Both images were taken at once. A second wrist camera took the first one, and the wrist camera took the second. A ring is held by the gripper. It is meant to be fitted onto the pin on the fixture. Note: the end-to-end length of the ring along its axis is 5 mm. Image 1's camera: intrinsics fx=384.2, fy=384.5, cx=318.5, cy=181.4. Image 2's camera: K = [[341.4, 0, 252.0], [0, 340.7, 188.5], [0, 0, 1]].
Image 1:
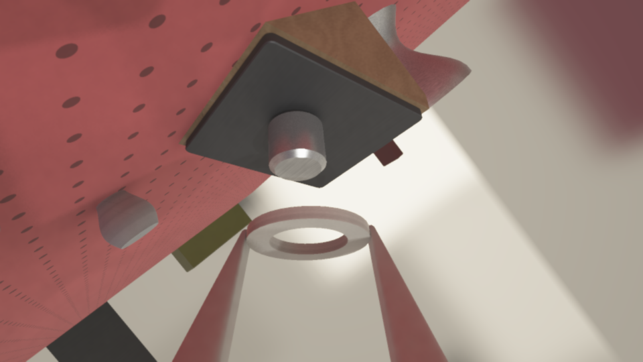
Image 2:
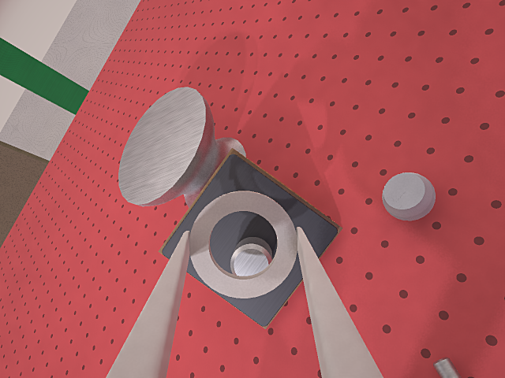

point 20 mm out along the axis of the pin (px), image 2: (248, 279)
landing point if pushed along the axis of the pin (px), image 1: (305, 188)
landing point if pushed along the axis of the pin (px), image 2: (246, 234)
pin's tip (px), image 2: (251, 265)
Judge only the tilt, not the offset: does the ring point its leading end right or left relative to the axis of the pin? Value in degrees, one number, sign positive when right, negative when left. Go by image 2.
-3
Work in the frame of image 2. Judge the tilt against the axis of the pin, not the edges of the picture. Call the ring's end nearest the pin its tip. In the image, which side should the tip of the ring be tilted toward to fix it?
Right
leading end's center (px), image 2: (243, 243)
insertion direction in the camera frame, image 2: [0.05, -0.07, 1.00]
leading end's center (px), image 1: (308, 230)
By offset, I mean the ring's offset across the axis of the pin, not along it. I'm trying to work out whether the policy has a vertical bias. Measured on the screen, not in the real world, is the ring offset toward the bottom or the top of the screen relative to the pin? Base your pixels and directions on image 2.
Top
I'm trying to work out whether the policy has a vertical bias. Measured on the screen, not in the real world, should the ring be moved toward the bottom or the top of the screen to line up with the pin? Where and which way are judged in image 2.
Bottom
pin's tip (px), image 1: (298, 169)
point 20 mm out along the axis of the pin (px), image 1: (301, 219)
